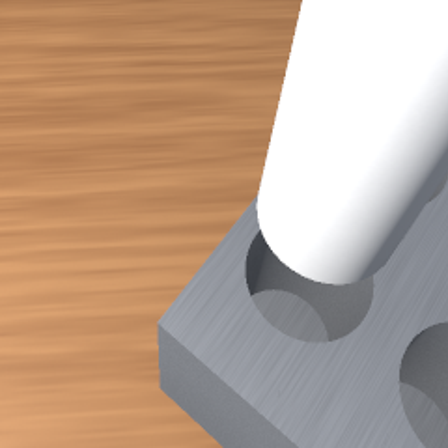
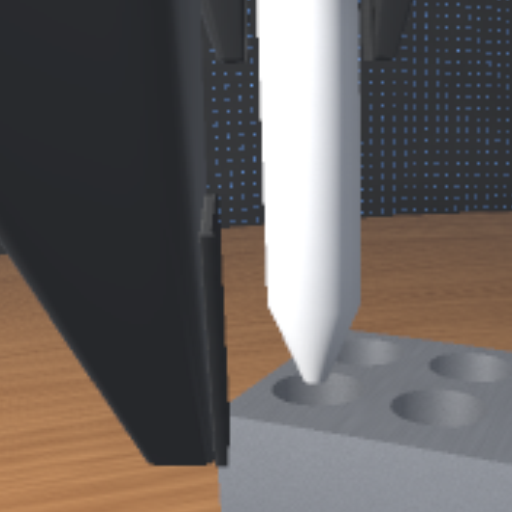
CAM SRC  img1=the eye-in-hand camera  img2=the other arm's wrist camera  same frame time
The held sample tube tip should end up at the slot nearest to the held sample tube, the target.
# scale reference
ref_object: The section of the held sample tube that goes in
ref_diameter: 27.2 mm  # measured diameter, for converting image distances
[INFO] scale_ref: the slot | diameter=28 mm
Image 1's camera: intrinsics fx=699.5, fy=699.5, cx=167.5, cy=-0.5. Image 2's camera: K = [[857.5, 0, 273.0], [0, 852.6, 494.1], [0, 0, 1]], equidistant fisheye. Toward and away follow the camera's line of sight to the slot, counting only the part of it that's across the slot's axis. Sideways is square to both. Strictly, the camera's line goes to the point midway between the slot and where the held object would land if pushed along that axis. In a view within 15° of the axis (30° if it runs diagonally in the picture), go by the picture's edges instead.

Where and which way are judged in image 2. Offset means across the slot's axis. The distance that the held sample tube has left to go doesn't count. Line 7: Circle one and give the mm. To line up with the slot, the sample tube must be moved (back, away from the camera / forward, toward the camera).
Forward, toward the camera, 2.7 mm
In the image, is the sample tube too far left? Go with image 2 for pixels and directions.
Yes
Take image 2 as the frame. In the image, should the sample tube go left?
No
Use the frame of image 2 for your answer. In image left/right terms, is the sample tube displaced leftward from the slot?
Yes
